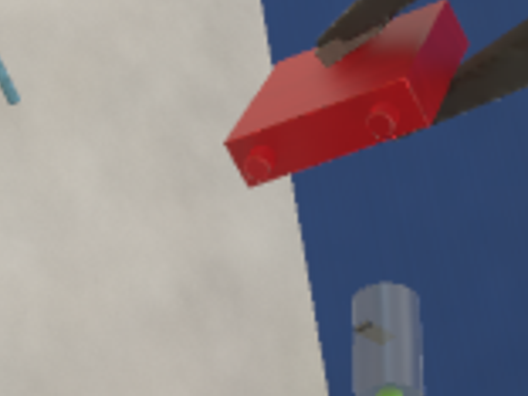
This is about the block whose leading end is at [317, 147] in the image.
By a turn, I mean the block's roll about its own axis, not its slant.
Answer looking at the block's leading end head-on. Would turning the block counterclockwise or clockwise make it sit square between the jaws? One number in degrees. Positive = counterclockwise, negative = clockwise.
13

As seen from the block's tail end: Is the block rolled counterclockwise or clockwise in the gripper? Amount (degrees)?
13° counterclockwise

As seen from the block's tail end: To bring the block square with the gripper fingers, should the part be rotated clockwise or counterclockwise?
clockwise
